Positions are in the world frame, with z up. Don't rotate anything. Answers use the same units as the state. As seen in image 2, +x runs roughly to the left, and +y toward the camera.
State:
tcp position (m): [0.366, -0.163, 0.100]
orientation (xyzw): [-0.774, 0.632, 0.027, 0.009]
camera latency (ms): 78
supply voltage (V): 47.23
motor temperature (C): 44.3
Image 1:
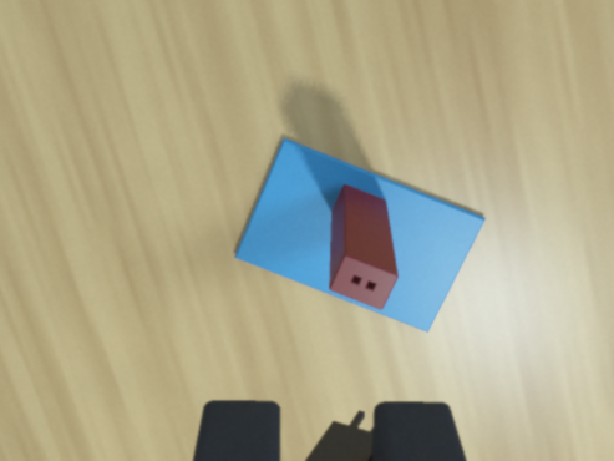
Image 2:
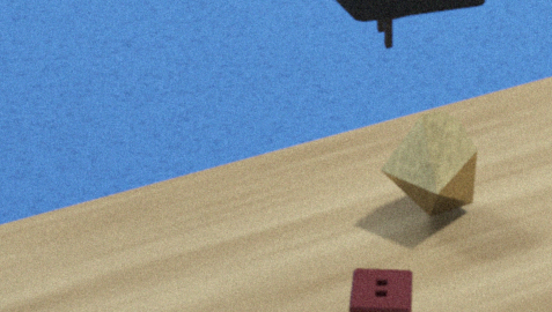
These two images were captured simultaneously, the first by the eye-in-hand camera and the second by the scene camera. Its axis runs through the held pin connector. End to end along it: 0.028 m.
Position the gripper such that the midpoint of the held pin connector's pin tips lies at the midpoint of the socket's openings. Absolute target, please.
[0.366, -0.163, 0.057]

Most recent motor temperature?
44.3 C

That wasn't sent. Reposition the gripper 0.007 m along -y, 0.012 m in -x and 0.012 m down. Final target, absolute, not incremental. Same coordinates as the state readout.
[0.354, -0.170, 0.088]
